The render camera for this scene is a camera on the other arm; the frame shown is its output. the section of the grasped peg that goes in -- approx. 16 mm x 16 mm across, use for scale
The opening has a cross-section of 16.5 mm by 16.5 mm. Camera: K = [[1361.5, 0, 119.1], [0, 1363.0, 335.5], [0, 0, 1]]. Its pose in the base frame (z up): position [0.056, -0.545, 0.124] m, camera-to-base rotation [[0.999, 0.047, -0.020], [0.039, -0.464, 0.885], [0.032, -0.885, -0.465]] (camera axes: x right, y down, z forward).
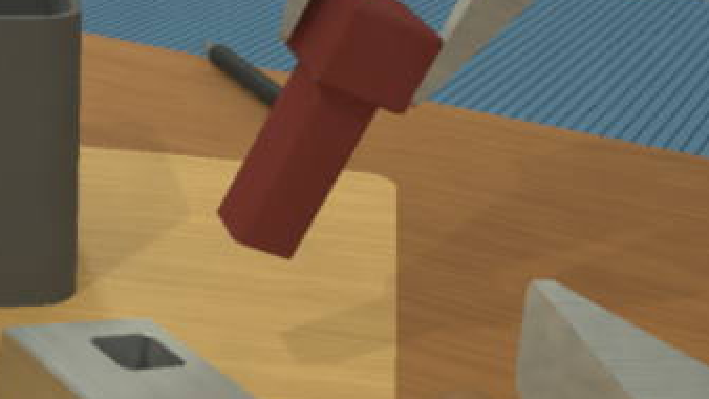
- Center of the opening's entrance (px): (137, 351)
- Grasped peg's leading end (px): (253, 234)
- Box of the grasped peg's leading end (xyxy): [213, 208, 294, 262]
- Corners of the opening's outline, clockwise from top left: (85, 337), (148, 333), (190, 364), (126, 370)
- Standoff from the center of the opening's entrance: 22 mm
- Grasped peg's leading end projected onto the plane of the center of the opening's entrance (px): (233, 324)
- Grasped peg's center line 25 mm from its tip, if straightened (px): (278, 127)
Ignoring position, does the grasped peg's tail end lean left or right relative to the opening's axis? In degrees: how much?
15° right
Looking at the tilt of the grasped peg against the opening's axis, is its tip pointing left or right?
Left
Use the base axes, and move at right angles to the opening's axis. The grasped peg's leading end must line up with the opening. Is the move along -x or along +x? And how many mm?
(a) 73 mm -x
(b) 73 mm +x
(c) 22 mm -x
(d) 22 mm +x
c
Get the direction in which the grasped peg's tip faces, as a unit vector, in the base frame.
[-0.39, -0.01, -0.92]
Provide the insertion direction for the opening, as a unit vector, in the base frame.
[-0.14, -0.10, -0.98]
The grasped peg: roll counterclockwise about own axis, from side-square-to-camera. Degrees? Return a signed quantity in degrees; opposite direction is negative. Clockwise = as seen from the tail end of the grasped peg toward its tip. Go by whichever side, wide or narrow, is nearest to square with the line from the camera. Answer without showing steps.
+30
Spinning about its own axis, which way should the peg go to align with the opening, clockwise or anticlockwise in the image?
It should go anticlockwise.
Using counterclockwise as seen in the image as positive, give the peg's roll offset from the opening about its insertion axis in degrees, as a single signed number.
-16
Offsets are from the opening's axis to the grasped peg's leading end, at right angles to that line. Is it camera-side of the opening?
No.
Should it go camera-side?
Yes.
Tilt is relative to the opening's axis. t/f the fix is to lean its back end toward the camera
false
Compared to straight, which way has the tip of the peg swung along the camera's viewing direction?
Away from the camera
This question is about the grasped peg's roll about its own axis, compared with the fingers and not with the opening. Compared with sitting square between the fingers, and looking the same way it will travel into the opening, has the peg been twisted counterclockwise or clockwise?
counterclockwise
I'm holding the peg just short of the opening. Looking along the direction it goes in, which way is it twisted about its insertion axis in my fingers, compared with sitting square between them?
Counterclockwise
